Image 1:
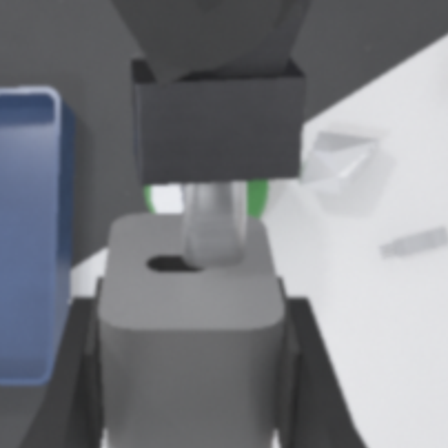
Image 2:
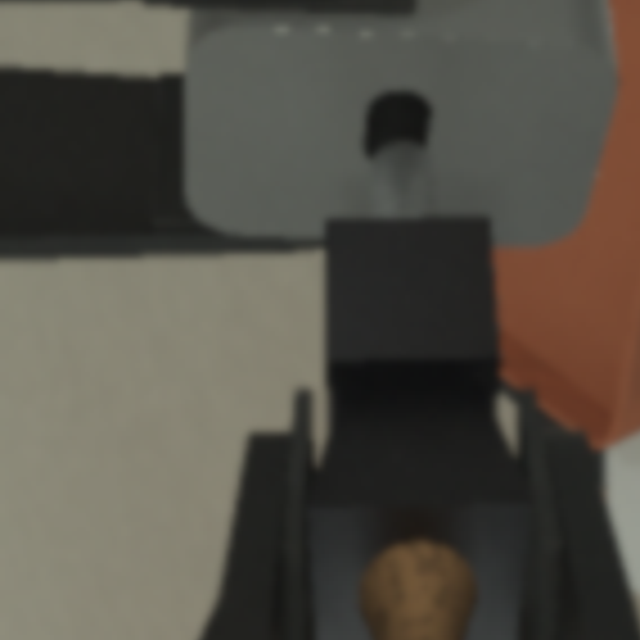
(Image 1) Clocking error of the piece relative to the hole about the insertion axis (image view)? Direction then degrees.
CCW 5 deg
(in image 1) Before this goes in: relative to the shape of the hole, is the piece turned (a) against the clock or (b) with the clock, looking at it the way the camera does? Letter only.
a
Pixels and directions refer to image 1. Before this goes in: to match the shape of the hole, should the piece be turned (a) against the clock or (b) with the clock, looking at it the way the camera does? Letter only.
b
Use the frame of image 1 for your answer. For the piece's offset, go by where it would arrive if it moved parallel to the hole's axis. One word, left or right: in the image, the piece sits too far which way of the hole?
right
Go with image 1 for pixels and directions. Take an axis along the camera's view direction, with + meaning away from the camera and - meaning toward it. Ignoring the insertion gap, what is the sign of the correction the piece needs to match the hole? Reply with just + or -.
-
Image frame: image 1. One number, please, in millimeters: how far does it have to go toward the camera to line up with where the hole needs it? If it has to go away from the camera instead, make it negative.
+1 mm
